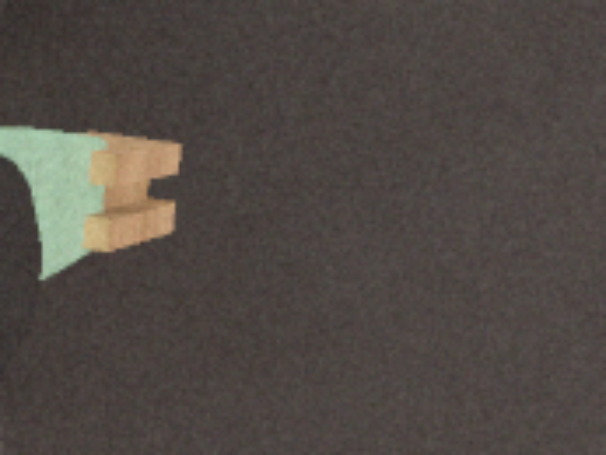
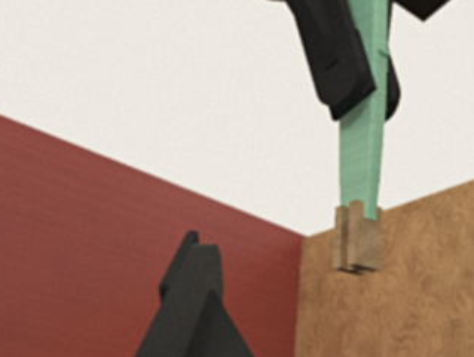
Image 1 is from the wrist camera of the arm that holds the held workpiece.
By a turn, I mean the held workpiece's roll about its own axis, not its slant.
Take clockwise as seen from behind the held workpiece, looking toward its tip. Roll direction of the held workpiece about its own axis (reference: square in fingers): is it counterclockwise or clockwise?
clockwise

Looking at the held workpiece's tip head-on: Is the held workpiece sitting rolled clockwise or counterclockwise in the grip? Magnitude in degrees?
counterclockwise, 7 deg

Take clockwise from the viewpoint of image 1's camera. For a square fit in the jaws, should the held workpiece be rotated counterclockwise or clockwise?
counterclockwise
